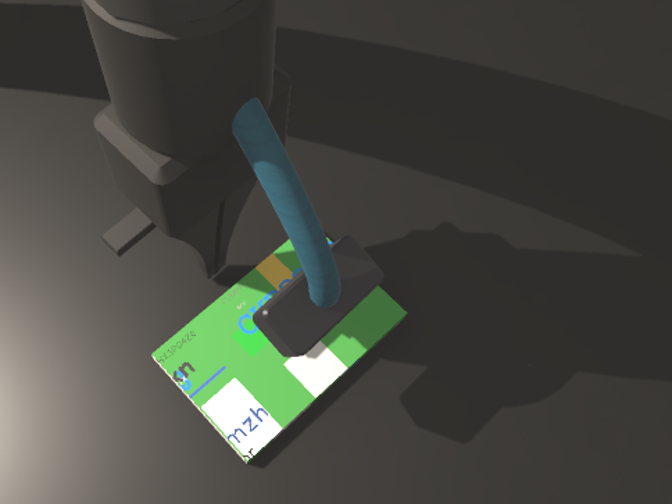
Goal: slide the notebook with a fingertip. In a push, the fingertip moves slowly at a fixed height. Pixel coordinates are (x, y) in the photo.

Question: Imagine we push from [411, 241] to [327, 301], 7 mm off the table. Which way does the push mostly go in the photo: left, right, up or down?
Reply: left

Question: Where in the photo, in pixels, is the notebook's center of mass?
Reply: [280, 336]

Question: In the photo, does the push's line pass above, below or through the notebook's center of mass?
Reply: Through it

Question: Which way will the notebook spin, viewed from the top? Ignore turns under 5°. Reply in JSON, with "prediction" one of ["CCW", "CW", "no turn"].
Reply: {"prediction": "no turn"}
